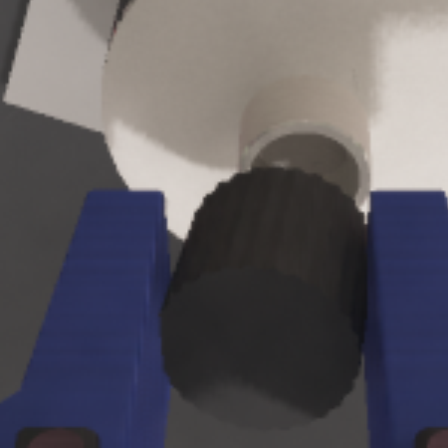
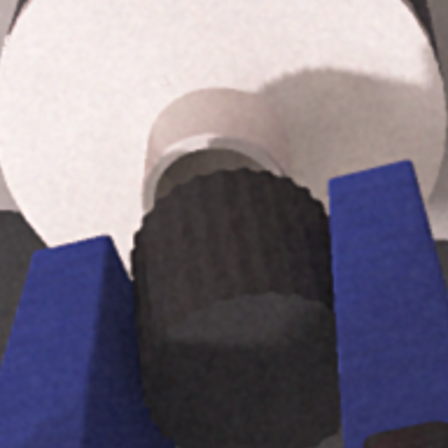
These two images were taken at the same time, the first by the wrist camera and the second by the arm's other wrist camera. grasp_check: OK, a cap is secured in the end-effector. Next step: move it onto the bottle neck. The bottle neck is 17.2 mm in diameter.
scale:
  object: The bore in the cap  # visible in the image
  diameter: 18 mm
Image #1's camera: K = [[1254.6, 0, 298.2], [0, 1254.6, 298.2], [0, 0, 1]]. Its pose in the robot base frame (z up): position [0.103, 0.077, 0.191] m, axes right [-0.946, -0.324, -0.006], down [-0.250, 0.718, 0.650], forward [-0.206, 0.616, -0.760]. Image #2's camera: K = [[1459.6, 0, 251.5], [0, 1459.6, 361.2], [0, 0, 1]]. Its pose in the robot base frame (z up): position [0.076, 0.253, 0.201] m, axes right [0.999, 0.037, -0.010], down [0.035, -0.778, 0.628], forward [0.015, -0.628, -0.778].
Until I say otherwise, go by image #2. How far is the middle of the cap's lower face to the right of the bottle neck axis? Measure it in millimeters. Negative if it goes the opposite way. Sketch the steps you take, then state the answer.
Leading end at (233, 254), bottle neck at (215, 201)
Gap along the axis ≈ 12.8 mm
Pushed straight on, it lands at (236, 190)
Its miss has a component of 19.7 px to the right
Scale that way ≈ 8.82 px/mm
Offset = 19.7 / 8.82 = 2.2 mm
Answer: 2.2
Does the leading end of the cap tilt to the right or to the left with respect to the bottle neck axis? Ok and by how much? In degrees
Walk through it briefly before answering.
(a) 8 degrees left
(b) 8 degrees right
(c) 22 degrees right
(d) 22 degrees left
Leading end at (233, 254)
20 mm back along its center line: (257, 380)
If it were straight, that would be at (229, 374)
The difference has a component of 27.9 px to the right
At about 10.44 px/mm, that's 27.9 / 10.44 = 2.7 mm
Its tail end leans asin(2.7 / 20) = 8° that way, so its leading end points to the left
Answer: a
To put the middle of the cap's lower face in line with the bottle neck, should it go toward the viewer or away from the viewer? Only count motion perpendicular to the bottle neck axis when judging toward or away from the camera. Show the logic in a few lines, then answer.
Image #2: leading end at (233, 254), bottle neck at (215, 201)
Image #1: leading end at (281, 247), bottle neck at (304, 179)
Let g be the gap along the axis, d the offset away from image #2's camera, and s the offset to the right in image #2
s ≈ 2.2 mm
In image #2 it looks 5.5 mm out along the axis: 0.54 g + 0.84 d - 0.01 s = 5.5
In image #1 it looks 8.0 mm out along the axis: 0.58 g - 0.77 d - 0.27 s = 8.0
Solving: g = 12.7 mm, d = -1.6 mm
Answer: away
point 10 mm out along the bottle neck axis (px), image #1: (304, 227)
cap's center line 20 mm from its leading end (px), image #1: (257, 350)
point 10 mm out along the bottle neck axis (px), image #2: (213, 251)
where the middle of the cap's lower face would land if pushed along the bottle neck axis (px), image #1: (283, 184)
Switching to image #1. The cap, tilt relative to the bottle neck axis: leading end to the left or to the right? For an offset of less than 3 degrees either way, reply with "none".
right
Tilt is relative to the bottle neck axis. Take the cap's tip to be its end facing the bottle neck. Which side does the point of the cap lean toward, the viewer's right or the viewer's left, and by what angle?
The viewer's right, 7°
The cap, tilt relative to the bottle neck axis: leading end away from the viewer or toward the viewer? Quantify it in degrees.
away, 5 degrees
